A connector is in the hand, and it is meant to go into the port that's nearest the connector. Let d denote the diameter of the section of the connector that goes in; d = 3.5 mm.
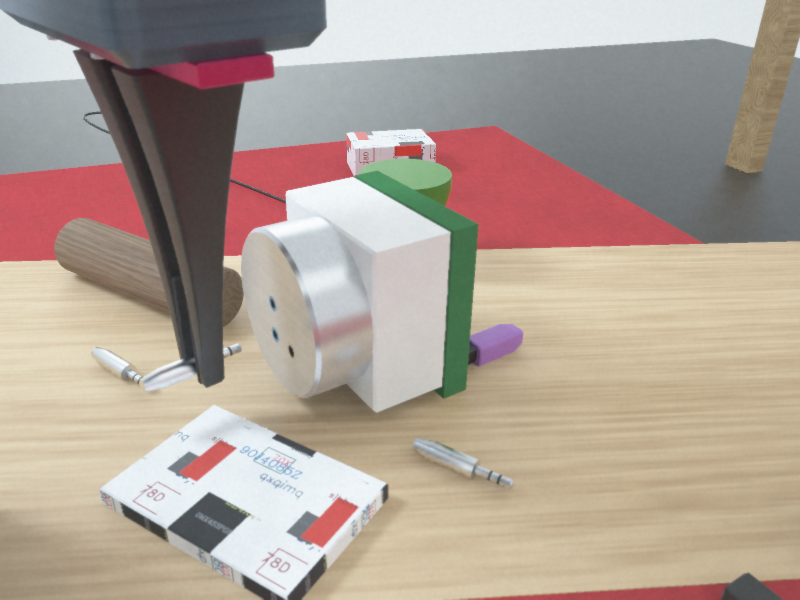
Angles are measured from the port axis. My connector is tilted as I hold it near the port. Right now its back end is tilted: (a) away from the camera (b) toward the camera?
b

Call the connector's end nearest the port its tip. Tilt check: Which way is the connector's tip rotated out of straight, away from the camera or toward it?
The tip is rotated 6° away from the camera.

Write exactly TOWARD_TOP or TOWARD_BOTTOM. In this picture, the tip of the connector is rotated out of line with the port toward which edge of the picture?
TOWARD_TOP

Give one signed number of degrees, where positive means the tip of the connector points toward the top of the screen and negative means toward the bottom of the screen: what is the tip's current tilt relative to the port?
4
